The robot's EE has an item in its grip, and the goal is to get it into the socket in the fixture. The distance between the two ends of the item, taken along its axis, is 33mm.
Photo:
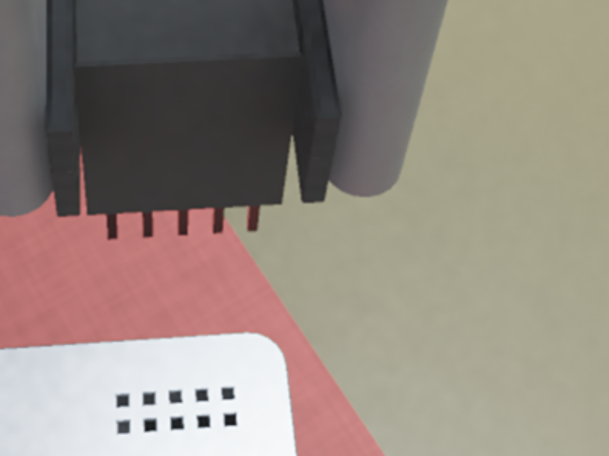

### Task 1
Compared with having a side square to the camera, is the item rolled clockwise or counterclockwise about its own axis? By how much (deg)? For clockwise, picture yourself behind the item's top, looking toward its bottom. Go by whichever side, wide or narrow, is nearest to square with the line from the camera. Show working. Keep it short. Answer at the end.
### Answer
Across its bottom, its midline runs from (107, 219) to (255, 211)
Square to the camera, that would run from (107, 214) to (255, 216)
So it's rolled about 5° counterclockwise
Final answer: Counterclockwise, 5°
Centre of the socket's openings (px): (176, 409)
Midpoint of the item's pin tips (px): (181, 215)
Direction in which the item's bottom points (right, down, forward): [-0.04, 0.65, 0.76]
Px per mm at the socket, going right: 7.6
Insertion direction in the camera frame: [-0.04, 0.65, 0.76]
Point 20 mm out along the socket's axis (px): (177, 348)
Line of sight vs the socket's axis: 20°
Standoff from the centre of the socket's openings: 53.5 mm
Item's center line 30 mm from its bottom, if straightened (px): (185, 43)
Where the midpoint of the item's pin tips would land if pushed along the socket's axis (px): (176, 410)
